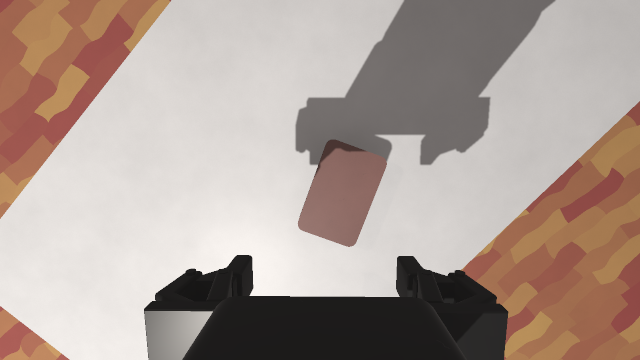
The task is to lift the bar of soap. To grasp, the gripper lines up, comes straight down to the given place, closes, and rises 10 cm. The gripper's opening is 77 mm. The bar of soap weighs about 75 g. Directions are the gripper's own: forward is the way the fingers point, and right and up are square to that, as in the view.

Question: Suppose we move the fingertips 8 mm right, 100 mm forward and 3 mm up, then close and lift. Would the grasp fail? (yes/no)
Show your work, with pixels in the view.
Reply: Open fingertips: [289, 217] and [377, 217]
Their height above the table: 8 mm
Way in: clear.
The fingers overlap it by 16 mm from their tips.
Width at the pads: 57 mm
Once gripped, the pads press on it about 10° from head-on.
Weight: about 75 g
Center of mass: [340, 191], 25 mm horizontally from the middle of where it's gripped
The pads can hold that.
Answer: no
